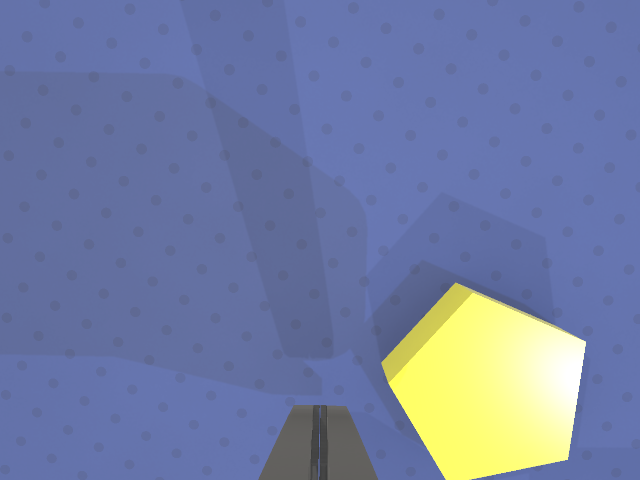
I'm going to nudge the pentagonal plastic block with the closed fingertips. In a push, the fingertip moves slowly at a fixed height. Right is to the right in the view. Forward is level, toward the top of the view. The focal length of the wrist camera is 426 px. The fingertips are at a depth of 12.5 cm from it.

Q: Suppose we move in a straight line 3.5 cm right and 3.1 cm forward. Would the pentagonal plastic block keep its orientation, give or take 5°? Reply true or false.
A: false

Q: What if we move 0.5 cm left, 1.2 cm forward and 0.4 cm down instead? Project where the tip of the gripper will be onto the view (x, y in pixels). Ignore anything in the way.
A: (302, 367)

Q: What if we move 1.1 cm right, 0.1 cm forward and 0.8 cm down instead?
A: (354, 396)
